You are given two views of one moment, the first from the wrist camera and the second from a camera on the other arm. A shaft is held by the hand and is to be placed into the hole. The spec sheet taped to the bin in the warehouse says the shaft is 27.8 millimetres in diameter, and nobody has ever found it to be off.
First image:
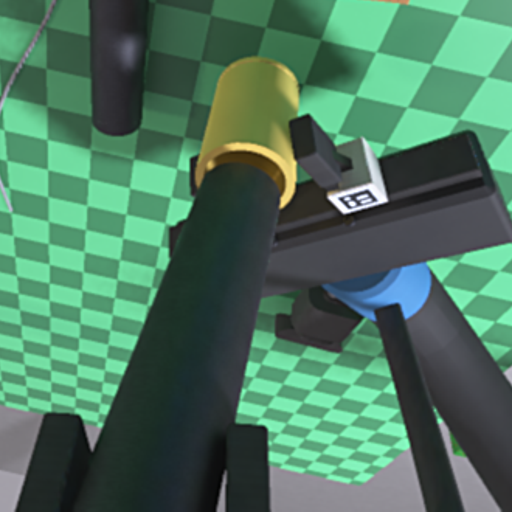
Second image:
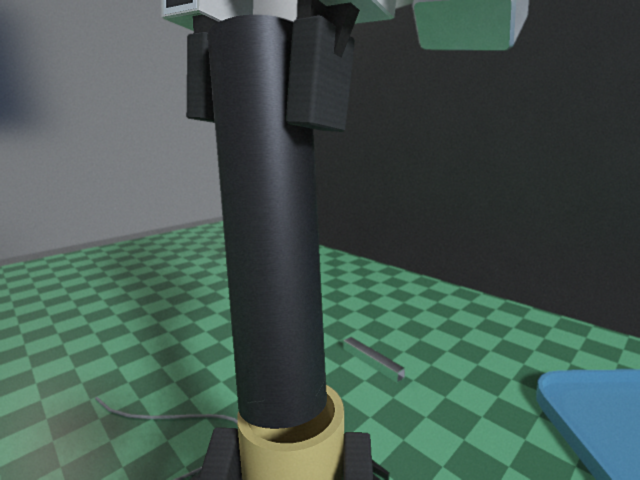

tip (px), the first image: (239, 195)
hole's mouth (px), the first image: (244, 181)
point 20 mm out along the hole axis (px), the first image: (237, 225)
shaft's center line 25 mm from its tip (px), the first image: (224, 247)
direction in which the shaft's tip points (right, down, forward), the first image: [0.27, -0.55, 0.79]
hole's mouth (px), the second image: (291, 409)
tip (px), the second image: (283, 400)
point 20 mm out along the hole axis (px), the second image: (288, 353)
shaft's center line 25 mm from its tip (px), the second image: (278, 324)
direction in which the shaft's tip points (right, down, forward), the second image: [0.05, 0.99, 0.12]
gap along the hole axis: 4.4 mm
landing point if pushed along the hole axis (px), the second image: (283, 412)
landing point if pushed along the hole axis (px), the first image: (241, 186)

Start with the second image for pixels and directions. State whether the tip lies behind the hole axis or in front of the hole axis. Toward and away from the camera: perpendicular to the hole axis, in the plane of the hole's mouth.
in front

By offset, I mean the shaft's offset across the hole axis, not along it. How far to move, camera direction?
1.1 mm away from the camera.

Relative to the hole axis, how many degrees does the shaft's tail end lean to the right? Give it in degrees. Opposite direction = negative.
-1.0

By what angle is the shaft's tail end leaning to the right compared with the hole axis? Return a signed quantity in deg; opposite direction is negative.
-1.0

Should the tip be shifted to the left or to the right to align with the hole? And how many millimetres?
2.4 mm right

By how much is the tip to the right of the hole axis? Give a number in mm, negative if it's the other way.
-2.4

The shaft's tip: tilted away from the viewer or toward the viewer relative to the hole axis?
toward

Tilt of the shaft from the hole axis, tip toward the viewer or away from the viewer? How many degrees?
6.5° toward

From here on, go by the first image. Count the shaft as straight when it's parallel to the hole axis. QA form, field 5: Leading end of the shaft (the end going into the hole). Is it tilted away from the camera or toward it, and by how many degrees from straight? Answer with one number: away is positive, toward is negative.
3.8°

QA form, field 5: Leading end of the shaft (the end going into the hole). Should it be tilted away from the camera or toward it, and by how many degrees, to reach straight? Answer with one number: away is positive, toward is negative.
-3.8°
